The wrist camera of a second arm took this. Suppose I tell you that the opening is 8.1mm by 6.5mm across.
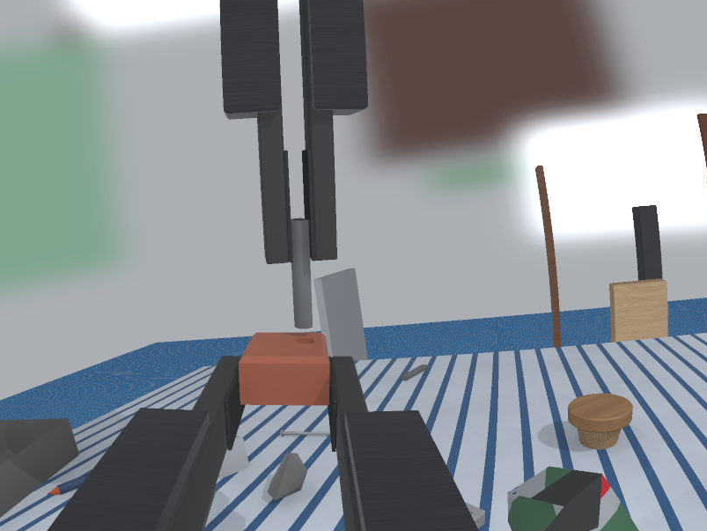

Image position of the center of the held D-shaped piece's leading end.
(304, 325)

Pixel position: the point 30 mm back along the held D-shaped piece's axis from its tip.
(300, 246)

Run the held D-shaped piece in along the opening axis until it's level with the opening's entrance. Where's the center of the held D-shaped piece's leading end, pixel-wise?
(304, 335)

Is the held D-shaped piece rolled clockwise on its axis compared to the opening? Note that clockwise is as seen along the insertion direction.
No

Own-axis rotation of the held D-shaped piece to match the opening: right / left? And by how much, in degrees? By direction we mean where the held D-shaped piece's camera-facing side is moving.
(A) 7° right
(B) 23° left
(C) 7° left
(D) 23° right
B

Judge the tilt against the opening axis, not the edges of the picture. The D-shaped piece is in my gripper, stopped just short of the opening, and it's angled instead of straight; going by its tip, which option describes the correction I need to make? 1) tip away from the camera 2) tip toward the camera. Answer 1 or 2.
2

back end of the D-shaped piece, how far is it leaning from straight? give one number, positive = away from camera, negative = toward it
-9°

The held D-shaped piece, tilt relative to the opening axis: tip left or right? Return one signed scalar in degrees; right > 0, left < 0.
2

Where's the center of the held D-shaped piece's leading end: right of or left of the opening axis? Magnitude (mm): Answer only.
Left, 1.0 mm

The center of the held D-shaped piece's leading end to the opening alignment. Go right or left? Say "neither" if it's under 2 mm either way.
neither

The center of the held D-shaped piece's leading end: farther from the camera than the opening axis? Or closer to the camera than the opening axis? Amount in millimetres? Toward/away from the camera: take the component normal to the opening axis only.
Farther, 8.6 mm
